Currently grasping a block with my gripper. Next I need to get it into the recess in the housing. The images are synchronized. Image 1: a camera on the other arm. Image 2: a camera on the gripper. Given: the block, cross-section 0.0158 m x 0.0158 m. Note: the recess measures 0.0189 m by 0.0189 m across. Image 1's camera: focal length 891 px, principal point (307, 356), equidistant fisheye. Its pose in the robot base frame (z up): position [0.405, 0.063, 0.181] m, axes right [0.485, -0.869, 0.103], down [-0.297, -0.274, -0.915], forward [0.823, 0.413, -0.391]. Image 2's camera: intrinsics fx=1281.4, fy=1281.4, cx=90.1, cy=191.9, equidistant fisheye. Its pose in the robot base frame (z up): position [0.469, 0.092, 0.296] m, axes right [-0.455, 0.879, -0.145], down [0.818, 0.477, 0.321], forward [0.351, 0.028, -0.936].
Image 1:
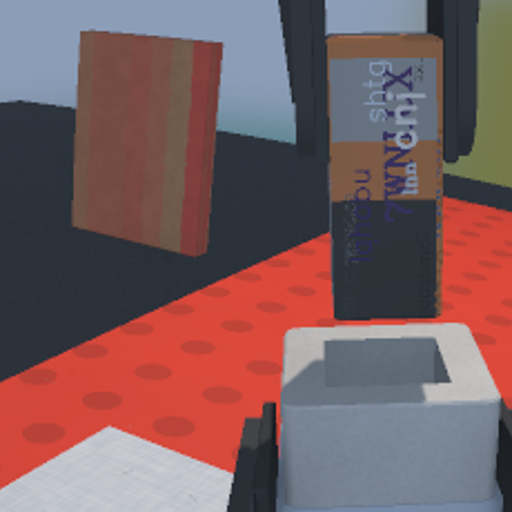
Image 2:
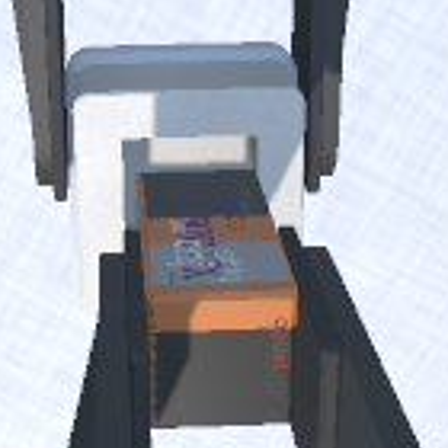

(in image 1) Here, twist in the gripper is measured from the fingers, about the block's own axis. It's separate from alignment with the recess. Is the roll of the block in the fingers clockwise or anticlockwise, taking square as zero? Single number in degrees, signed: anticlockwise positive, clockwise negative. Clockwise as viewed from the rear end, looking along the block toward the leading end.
0
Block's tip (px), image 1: (383, 303)
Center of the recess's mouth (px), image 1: (383, 360)
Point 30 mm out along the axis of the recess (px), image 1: (382, 173)
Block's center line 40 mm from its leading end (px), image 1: (380, 41)
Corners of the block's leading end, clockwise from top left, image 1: (335, 289), (424, 287), (436, 318), (338, 320)
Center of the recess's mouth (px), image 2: (190, 201)
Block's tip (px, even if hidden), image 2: (195, 225)
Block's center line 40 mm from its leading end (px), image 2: (221, 359)
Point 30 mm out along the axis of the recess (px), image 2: (207, 285)
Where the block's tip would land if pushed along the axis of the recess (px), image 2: (190, 201)
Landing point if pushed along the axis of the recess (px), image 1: (383, 360)
